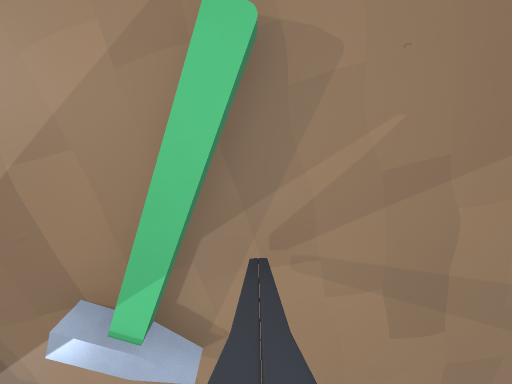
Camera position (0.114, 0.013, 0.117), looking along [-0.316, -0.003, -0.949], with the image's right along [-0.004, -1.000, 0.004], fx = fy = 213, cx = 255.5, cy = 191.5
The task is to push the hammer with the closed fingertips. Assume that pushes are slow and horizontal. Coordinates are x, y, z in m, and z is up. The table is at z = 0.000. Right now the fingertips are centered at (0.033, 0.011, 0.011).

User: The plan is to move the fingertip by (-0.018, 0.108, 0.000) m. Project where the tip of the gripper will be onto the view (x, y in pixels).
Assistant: (83, 290)

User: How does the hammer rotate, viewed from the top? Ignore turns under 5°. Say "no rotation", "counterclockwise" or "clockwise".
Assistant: counterclockwise
